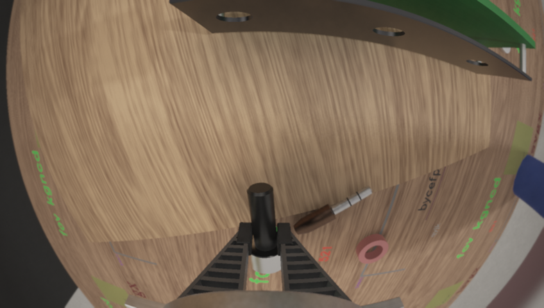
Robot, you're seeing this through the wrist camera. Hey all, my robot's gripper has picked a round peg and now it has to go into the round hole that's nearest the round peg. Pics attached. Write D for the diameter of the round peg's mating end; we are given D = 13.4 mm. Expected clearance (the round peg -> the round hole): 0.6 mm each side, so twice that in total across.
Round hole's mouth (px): [234, 17]
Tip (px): [259, 187]

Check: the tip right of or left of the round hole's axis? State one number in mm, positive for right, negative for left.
11.3

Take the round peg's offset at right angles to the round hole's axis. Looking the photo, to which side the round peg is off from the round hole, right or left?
Right
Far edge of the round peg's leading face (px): [259, 182]

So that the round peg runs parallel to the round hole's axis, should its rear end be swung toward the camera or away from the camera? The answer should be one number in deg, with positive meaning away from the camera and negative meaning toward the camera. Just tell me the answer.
1
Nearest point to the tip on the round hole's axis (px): [236, 195]
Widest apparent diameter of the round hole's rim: 37 px
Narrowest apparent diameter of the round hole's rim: 10 px
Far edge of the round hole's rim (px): [235, 21]
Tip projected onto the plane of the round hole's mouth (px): [261, 21]

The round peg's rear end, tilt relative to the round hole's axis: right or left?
Right
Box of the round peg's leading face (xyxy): [248, 182, 270, 193]

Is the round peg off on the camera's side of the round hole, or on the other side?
the other side

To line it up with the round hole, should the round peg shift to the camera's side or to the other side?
the camera's side
